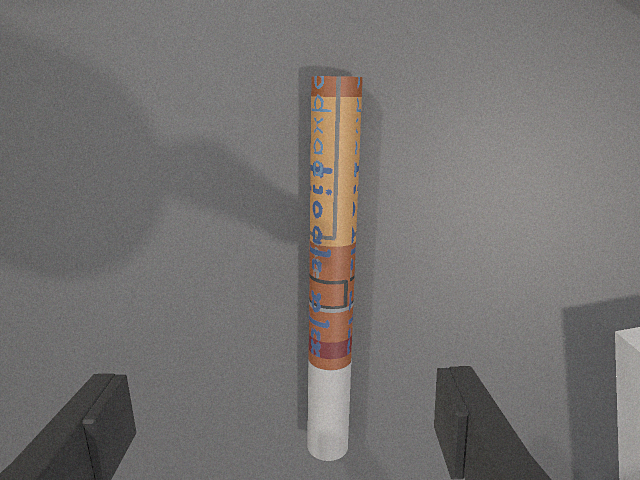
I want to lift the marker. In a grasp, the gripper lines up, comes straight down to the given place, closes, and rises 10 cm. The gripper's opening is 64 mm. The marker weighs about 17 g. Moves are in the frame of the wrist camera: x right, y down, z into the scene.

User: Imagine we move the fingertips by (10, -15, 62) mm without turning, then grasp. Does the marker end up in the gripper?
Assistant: No.

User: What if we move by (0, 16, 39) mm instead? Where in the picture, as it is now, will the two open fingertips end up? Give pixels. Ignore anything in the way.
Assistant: (184, 411) and (402, 406)

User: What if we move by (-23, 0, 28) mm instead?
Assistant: (87, 368) and (324, 363)
